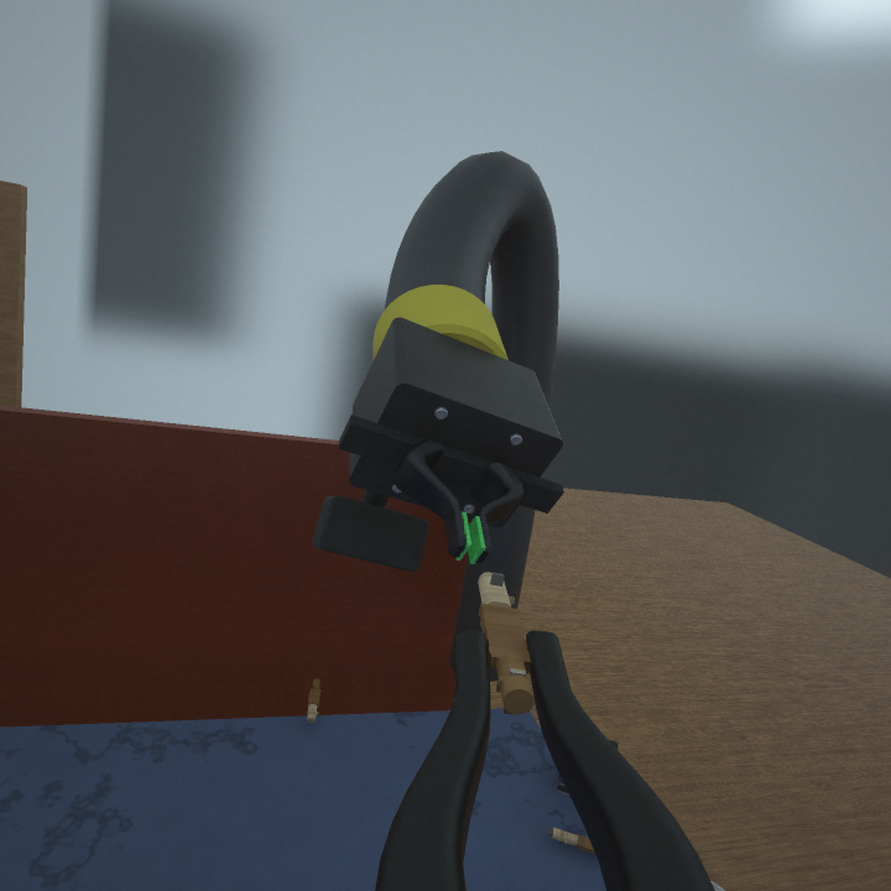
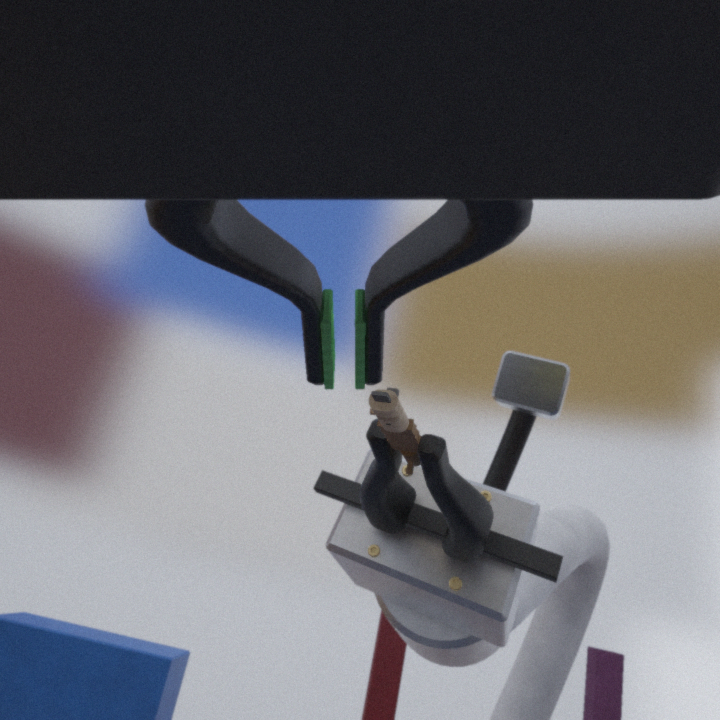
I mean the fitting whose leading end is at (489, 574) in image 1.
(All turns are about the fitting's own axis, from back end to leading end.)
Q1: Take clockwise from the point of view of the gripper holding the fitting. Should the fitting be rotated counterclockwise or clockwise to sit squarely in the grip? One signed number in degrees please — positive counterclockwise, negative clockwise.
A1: 10.4
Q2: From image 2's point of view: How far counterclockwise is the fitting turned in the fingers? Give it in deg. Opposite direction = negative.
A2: 10.4
